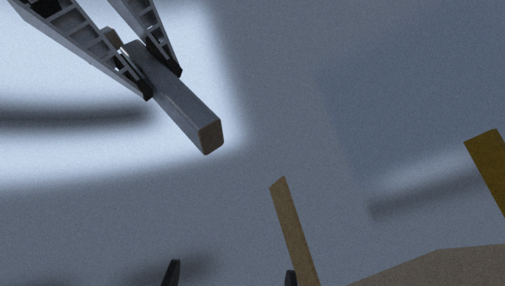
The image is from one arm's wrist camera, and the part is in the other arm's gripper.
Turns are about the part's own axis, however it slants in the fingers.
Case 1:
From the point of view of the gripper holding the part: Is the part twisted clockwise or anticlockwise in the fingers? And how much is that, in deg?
Anticlockwise, 7°
